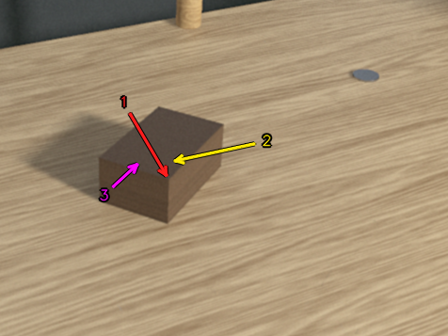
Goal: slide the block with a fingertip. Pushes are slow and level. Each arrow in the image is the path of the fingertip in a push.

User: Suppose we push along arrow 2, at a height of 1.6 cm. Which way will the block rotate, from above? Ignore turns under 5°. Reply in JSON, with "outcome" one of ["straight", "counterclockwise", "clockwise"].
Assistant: {"outcome": "counterclockwise"}
